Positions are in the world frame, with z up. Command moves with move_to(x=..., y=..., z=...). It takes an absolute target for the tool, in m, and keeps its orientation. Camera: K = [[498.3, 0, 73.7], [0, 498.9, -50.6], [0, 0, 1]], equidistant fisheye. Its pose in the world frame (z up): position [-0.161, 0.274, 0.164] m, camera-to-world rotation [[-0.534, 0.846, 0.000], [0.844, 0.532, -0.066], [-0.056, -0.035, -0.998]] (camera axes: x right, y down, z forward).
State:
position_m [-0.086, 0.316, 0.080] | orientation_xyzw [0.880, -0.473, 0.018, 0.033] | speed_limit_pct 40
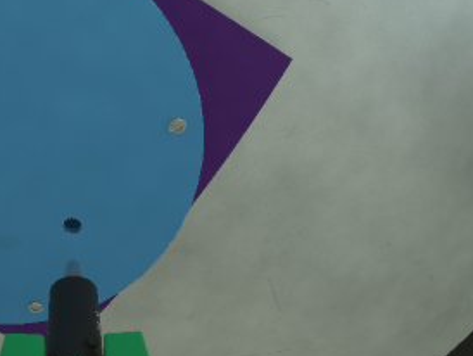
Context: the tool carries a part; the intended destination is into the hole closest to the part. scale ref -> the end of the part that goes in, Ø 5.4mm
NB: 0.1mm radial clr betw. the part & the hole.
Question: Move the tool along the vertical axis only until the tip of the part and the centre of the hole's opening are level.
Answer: move_to(x=-0.086, y=0.316, z=0.065)

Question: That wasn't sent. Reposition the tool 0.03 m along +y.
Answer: move_to(x=-0.086, y=0.346, z=0.080)

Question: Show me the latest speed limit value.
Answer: 40%
